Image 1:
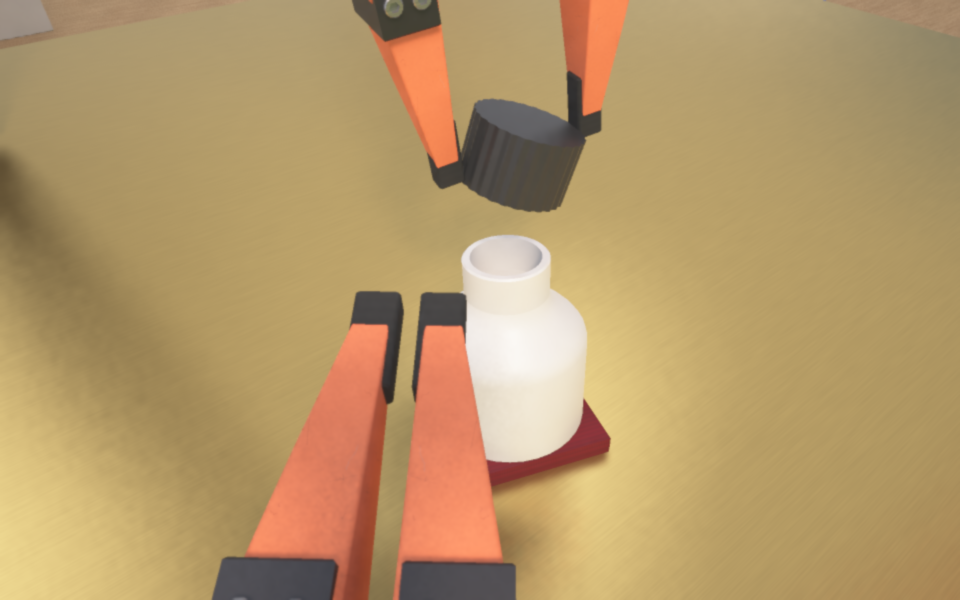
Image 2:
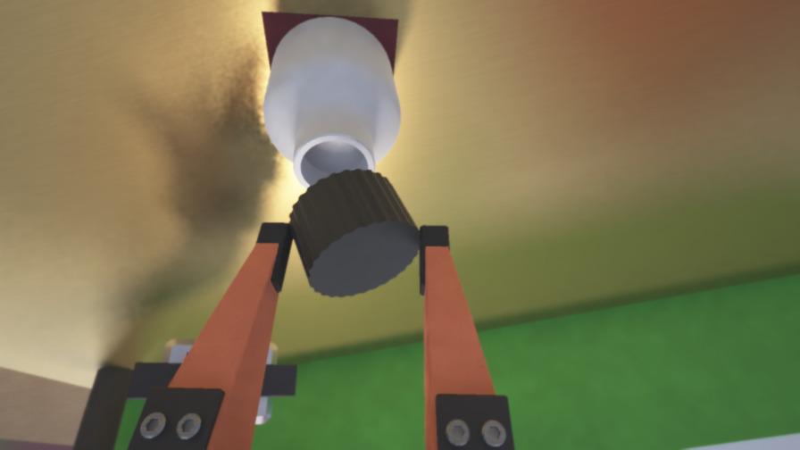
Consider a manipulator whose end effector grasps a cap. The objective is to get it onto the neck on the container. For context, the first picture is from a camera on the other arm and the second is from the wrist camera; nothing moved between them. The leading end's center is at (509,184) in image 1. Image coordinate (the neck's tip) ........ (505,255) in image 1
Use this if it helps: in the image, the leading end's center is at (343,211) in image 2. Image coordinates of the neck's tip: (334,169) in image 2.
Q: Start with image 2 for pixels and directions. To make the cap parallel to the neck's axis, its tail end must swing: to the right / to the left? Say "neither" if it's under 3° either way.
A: Left
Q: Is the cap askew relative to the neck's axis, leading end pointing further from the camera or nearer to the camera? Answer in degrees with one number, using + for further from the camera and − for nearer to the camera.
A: -5
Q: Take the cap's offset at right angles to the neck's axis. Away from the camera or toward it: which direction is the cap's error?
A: Toward the camera.
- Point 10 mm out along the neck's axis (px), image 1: (505,233)
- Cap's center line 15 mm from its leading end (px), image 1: (522,147)
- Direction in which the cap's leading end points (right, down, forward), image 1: [-0.28, 0.80, 0.53]
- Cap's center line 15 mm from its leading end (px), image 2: (357,240)
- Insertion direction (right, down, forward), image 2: [-0.12, -0.72, 0.68]
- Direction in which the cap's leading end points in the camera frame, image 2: [-0.41, -0.73, 0.54]
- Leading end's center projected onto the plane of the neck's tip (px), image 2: (342,164)
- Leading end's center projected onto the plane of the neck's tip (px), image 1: (511,251)
